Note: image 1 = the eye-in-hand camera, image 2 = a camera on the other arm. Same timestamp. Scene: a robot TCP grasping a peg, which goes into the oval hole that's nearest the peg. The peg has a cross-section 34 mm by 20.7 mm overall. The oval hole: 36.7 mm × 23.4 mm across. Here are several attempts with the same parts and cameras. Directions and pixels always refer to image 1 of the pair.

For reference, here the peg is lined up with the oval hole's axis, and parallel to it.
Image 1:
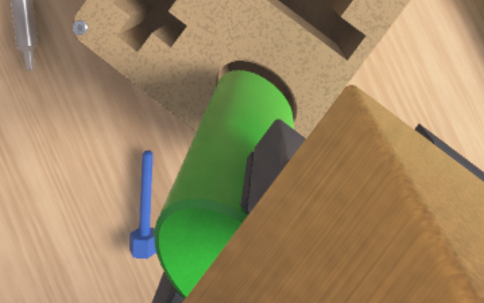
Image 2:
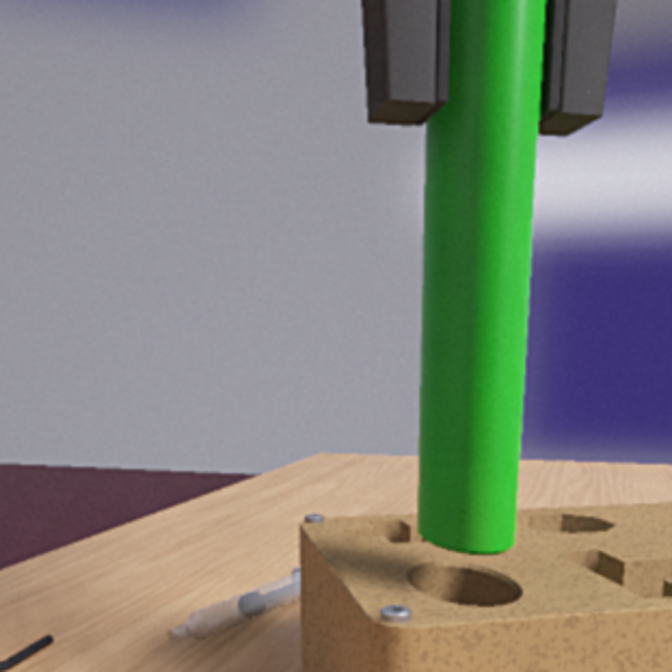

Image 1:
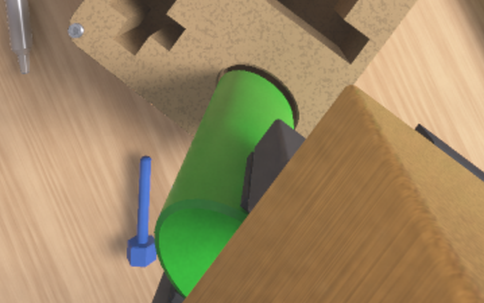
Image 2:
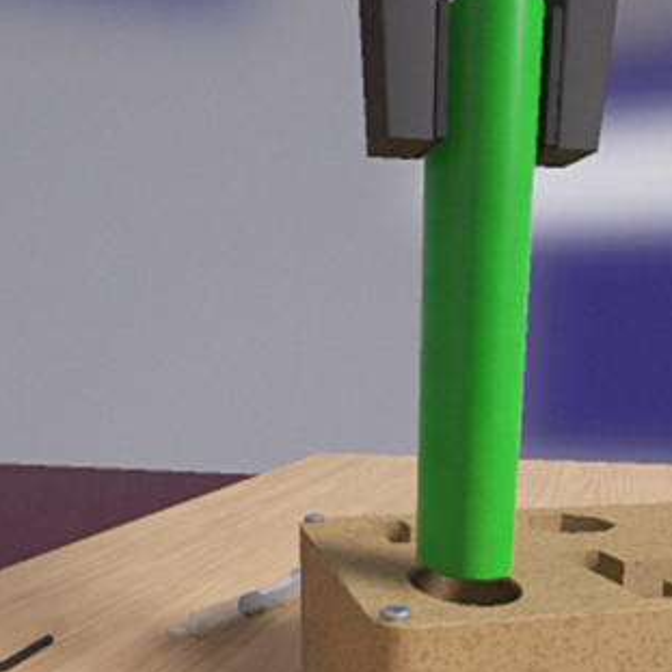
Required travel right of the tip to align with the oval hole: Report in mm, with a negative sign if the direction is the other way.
0.6
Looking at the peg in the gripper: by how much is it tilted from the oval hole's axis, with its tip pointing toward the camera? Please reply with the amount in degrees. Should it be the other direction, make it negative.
0
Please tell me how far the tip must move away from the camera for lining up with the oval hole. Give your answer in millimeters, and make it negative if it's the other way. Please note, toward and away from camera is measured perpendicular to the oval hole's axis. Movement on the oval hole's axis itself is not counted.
0.3
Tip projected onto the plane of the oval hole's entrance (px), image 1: [255, 99]

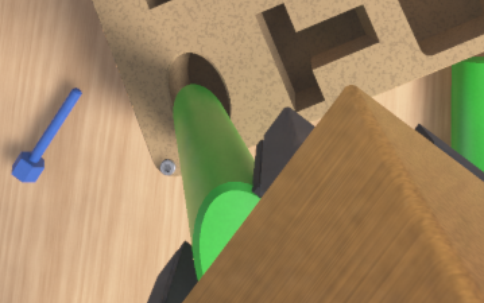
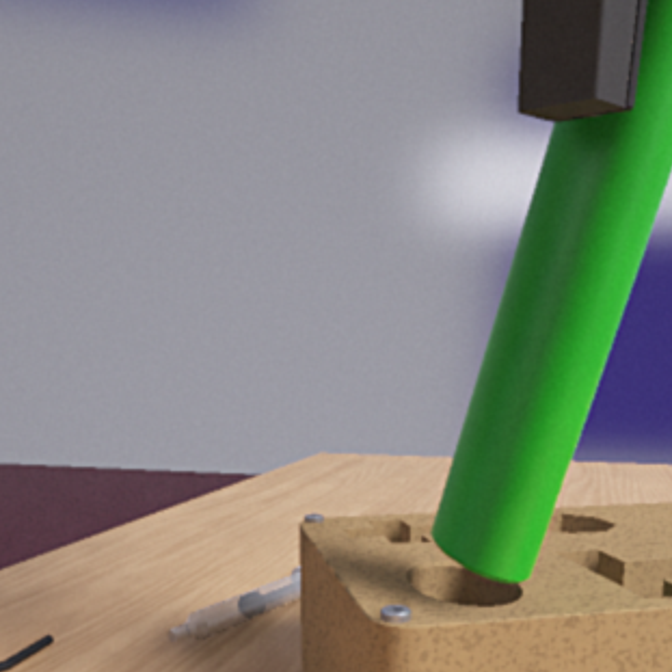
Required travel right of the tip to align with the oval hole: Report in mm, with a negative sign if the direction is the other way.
-3.4
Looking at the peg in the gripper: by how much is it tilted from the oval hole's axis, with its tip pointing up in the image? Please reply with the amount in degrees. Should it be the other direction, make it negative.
0
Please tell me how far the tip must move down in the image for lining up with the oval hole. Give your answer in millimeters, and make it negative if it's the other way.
-9.7
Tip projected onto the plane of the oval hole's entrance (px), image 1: [205, 119]
